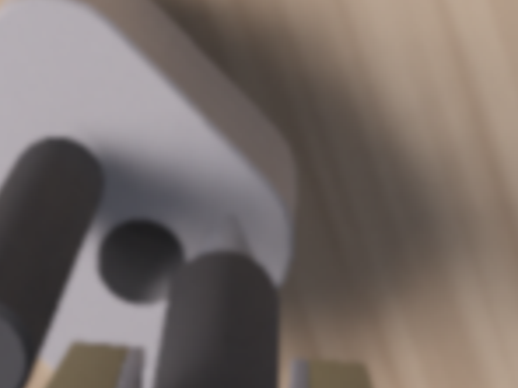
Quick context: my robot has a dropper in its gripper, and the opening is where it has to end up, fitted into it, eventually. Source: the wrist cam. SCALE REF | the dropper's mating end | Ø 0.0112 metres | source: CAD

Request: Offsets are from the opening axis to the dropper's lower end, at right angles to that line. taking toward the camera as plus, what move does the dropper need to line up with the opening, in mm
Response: -11.7 mm
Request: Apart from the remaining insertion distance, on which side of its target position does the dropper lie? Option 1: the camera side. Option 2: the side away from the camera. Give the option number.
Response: 1
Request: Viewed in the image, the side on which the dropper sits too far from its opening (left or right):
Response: Right
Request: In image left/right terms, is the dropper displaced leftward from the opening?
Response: No
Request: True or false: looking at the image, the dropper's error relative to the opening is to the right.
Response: True
